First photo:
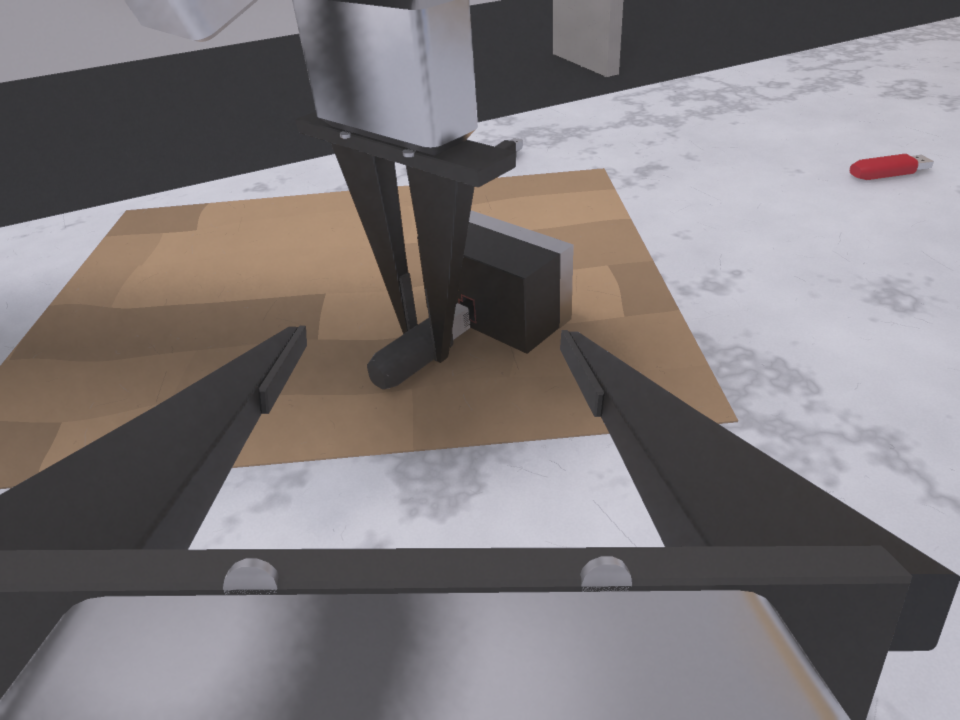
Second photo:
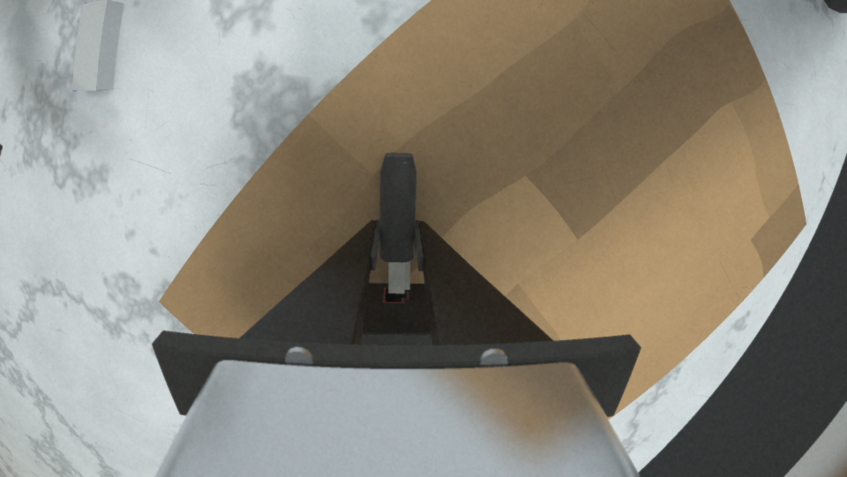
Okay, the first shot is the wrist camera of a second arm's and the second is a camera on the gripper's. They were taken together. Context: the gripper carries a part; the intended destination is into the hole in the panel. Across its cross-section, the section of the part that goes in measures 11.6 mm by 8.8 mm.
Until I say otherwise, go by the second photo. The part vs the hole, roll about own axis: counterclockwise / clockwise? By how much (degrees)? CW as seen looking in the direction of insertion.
0°

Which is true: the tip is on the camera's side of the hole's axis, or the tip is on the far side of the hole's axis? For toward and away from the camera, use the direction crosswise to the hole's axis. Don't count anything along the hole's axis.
far side

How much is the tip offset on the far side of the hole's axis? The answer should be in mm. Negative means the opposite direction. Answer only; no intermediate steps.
3.2
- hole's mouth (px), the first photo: x=468, y=308
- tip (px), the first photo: x=464, y=315
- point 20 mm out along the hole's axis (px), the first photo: x=439, y=328
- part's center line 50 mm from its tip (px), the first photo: x=387, y=368
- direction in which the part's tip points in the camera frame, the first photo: [0.66, -0.50, 0.56]
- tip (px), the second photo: x=396, y=287
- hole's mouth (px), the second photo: x=393, y=295
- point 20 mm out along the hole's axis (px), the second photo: x=393, y=251
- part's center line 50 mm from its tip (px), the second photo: x=398, y=171
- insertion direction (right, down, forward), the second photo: [-0.04, 0.94, 0.35]
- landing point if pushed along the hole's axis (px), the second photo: x=396, y=291
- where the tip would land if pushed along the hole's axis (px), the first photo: x=467, y=313
